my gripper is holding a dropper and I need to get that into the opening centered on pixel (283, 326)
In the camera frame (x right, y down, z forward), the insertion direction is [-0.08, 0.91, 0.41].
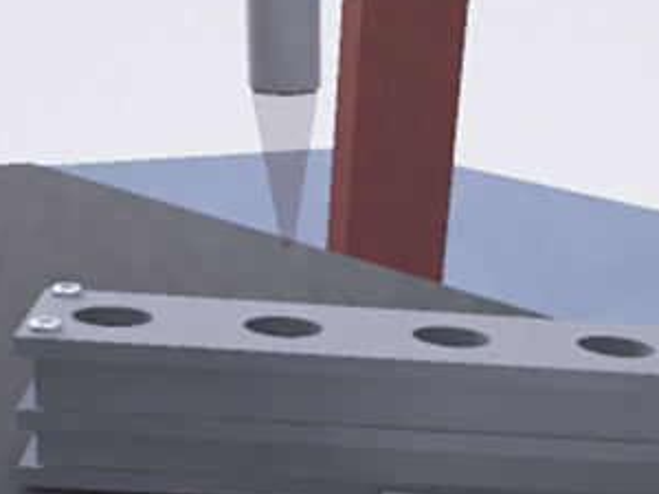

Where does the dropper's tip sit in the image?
(287,246)

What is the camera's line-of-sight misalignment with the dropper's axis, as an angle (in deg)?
75°

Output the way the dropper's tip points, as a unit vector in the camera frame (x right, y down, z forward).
[-0.01, 0.89, 0.46]

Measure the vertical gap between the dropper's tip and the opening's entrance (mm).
24.8 mm

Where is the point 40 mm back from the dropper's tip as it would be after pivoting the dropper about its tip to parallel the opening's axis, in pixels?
(298,20)

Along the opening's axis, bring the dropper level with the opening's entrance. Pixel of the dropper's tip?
(281,373)

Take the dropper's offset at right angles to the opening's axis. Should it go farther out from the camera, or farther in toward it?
Farther out from the camera, 34.8 mm.

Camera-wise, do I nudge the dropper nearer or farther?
farther

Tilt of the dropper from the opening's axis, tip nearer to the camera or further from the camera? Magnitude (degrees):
Further, 3°

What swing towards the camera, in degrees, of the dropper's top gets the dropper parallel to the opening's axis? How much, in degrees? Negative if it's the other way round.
-3

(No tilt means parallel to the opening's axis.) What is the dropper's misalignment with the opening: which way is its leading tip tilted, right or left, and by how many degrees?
Right, 4 degrees

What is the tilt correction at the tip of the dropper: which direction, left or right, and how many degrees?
Left, 4°
